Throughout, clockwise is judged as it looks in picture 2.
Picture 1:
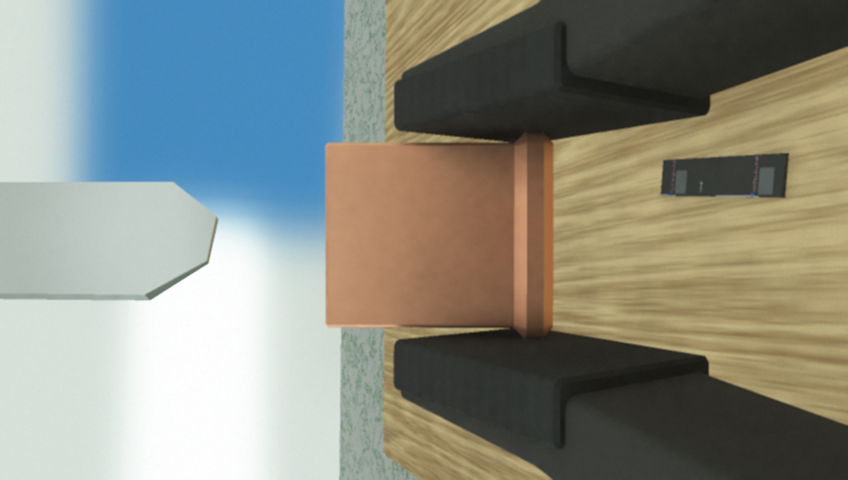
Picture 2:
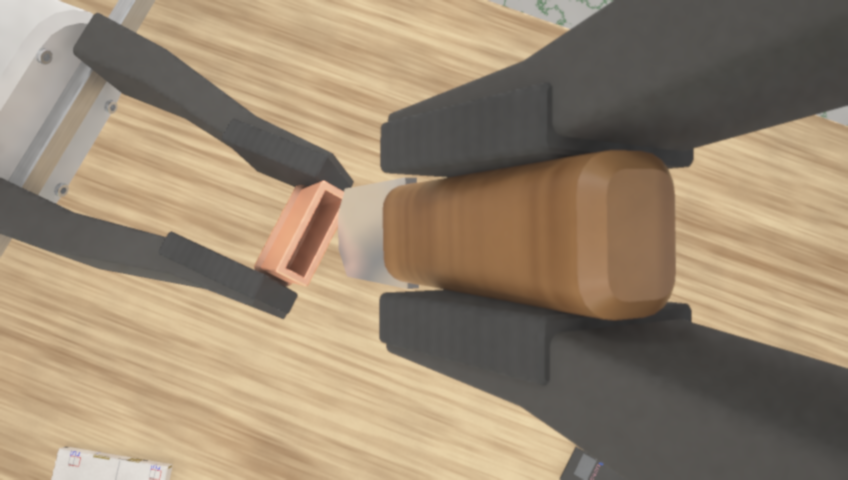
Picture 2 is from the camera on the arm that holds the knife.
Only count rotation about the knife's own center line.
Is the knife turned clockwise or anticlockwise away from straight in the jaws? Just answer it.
anticlockwise
